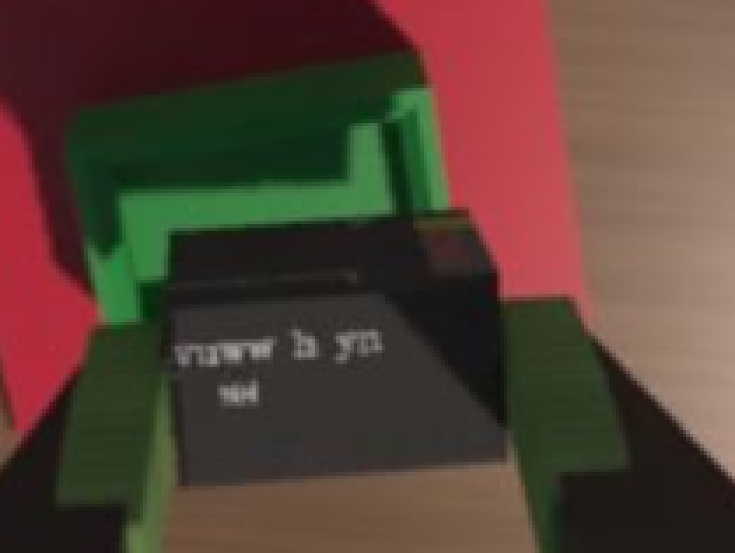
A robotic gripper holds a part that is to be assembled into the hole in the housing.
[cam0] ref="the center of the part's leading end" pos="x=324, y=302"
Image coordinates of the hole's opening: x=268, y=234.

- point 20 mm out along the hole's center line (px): x=271, y=317
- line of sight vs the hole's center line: 24 degrees
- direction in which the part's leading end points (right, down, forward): [-0.06, -0.16, 0.99]

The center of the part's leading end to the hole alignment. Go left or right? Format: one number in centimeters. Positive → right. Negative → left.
-0.54

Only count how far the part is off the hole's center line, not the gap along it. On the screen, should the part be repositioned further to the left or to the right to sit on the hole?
It should be repositioned further to the left.

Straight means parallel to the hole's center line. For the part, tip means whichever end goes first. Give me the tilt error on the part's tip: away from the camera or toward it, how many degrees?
Away from the camera, 8°

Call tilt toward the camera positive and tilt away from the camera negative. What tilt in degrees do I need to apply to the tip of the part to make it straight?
+8°
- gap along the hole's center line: 1.20 cm

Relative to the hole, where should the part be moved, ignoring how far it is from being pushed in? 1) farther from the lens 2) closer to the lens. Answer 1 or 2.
2

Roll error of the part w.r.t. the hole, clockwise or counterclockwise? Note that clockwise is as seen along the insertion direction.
clockwise

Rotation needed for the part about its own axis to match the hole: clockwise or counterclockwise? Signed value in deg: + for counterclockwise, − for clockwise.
6
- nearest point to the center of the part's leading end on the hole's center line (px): x=270, y=282
